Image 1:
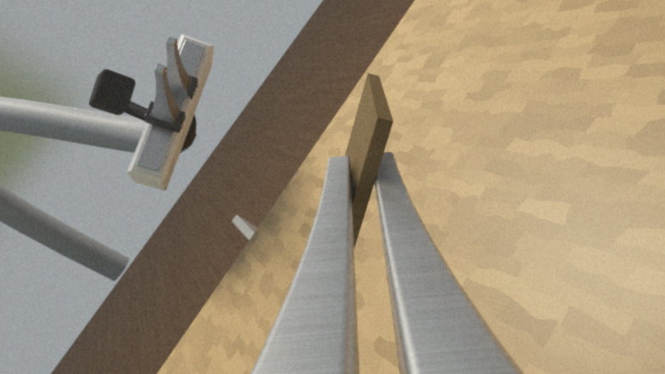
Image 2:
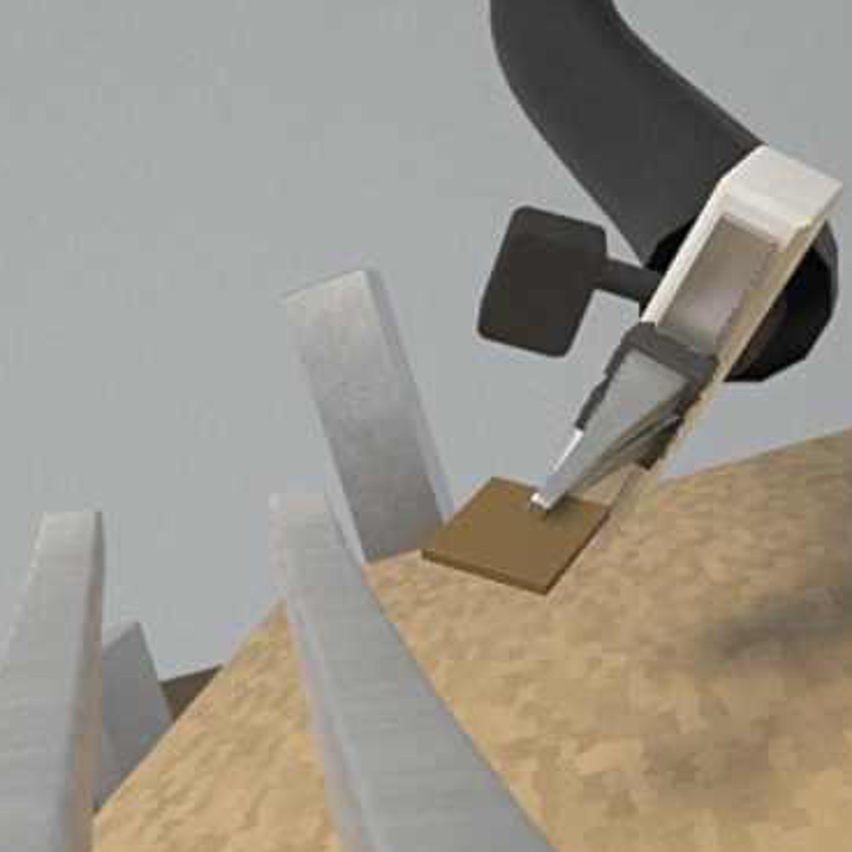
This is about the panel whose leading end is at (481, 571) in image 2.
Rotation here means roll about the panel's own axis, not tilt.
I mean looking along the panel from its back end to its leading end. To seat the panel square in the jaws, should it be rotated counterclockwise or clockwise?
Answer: counterclockwise

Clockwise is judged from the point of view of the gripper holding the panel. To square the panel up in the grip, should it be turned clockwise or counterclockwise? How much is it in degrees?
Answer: counterclockwise, 20 degrees

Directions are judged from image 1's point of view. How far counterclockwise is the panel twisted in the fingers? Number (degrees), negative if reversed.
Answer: -20

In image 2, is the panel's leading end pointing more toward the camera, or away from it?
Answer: toward

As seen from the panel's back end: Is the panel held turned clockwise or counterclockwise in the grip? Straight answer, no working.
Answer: clockwise
